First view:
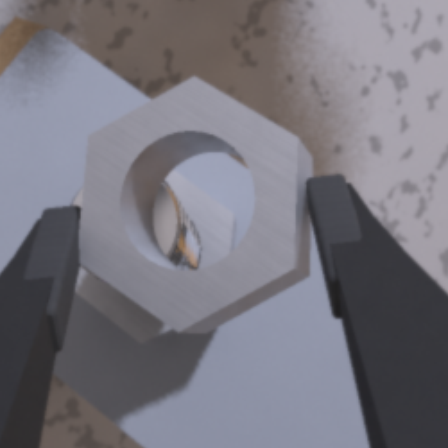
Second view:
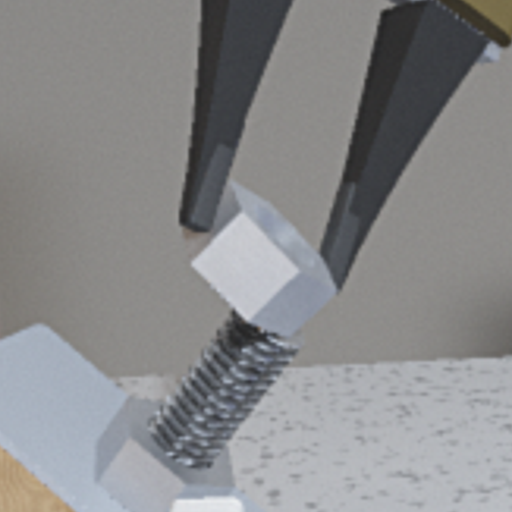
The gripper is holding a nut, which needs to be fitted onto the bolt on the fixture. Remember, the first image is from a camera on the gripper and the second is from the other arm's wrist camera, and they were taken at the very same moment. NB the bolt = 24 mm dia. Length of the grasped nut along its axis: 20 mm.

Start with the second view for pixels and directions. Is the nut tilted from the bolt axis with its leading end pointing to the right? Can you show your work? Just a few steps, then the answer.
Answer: Leading end at [234, 284]
20 mm back along its center line: [282, 235]
If it were straight, that would be at [274, 230]
The difference has a component of 9.9 px to the right
At about 3.53 px/mm, that's 9.9 / 3.53 = 2.8 mm
Its back end leans asin(2.8 / 20) = 8° that way, so its leading end points to the left
Answer: No
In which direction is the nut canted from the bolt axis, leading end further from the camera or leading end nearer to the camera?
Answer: Nearer
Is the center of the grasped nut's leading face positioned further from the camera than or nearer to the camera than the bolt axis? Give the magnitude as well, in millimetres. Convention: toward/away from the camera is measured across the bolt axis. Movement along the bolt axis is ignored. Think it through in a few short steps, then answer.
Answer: Leading end at [234, 284], bolt at [274, 319]
Gap along the axis ≈ 4.5 mm
Pushed straight on, it lands at [225, 296]
Its miss has a component of 11.1 px nearer to the camera
Scale that way ≈ 1.17 px/mm
Offset = 11.1 / 1.17 = 9.5 mm
Answer: Nearer, 9.5 mm
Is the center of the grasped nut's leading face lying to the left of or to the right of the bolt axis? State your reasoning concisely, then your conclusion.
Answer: Leading end at [234, 284], bolt at [274, 319]
Gap along the axis ≈ 4.5 mm
Pushed straight on, it lands at [225, 296]
Its miss has a component of 53.1 px to the left
Scale that way ≈ 3.41 px/mm
Offset = 53.1 / 3.41 = 15.6 mm
Answer: Left
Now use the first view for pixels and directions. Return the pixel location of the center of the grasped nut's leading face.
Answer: [212, 213]
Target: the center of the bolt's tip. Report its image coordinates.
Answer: [122, 223]
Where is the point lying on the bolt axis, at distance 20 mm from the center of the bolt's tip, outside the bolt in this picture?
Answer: [106, 208]
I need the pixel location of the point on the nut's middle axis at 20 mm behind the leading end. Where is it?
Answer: [187, 199]
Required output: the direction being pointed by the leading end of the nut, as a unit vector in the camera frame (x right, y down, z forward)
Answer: [0.20, 0.30, 0.93]
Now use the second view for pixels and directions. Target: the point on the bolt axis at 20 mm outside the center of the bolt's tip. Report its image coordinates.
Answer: [314, 267]
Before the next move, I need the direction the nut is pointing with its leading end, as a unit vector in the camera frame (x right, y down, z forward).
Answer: [-0.72, 0.65, 0.25]
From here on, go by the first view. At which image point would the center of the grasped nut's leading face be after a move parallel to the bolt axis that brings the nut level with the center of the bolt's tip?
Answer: [214, 217]
